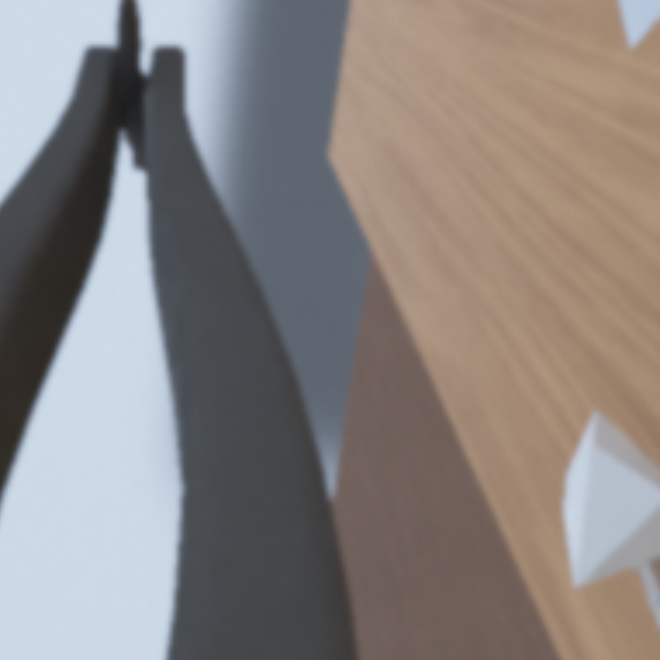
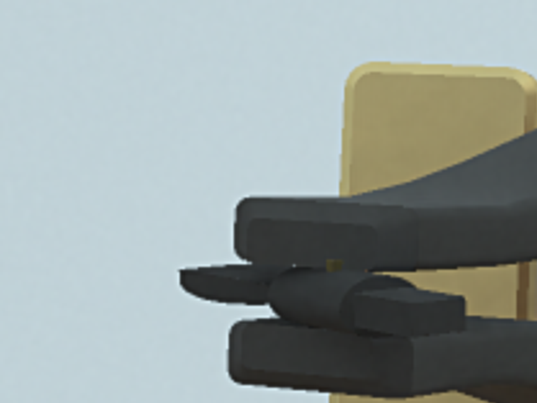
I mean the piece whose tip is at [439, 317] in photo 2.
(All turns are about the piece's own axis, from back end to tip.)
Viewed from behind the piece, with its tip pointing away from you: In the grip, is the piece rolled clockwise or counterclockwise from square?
Clockwise
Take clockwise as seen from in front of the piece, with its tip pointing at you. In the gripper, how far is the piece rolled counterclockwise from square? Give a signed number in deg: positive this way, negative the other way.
5
